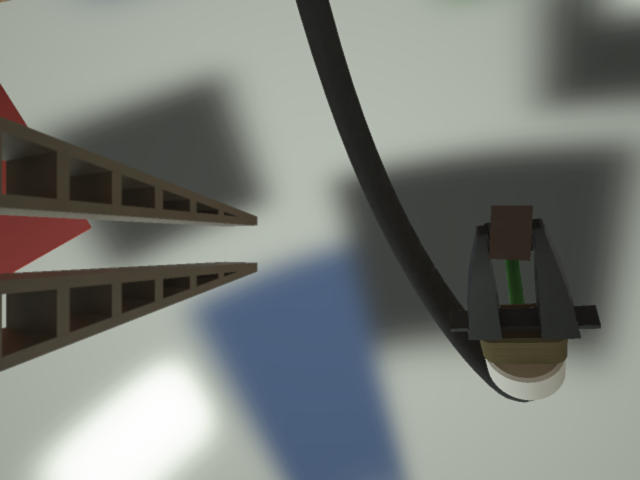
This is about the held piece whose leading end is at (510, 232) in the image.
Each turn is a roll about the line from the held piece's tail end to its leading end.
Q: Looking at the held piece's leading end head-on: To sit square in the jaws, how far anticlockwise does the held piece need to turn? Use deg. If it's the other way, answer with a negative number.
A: 9
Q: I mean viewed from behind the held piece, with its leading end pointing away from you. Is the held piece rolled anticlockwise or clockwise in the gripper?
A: Anticlockwise
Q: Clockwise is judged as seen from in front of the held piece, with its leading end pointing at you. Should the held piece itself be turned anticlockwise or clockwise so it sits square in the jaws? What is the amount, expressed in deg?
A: 9° anticlockwise
